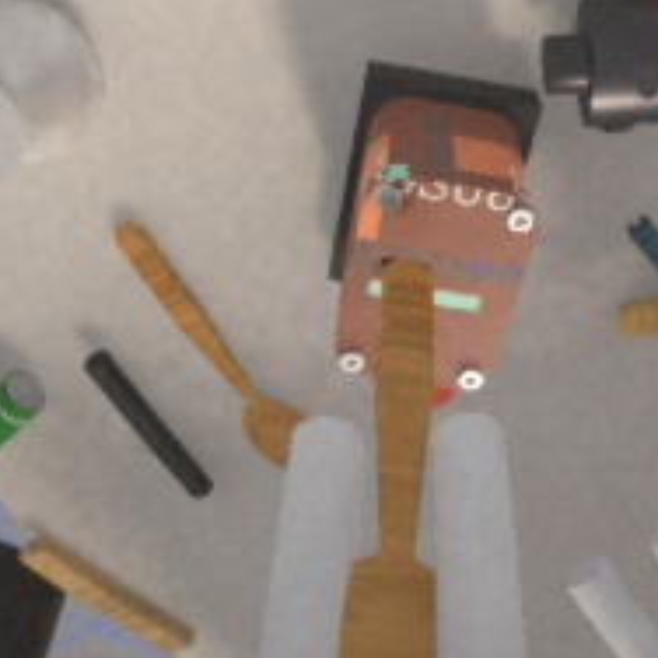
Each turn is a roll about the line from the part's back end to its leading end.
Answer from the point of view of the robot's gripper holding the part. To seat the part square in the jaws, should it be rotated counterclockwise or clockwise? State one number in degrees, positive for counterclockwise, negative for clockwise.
16
